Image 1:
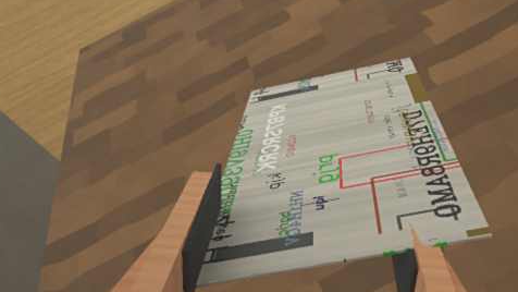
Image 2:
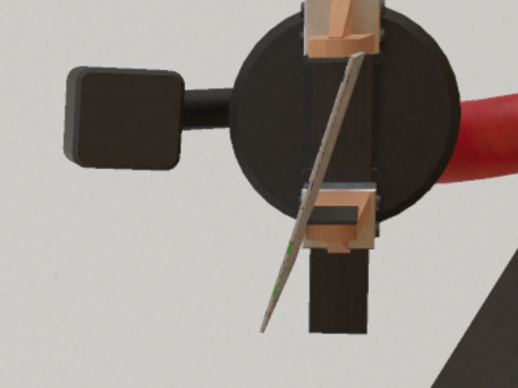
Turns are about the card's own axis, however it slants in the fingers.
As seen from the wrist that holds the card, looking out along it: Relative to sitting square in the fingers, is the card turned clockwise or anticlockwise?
anticlockwise
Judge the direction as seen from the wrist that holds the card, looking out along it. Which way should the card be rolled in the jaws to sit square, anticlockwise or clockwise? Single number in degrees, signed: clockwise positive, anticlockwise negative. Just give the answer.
17
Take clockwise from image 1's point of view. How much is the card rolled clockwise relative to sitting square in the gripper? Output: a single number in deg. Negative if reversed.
-17
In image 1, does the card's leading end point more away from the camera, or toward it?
away
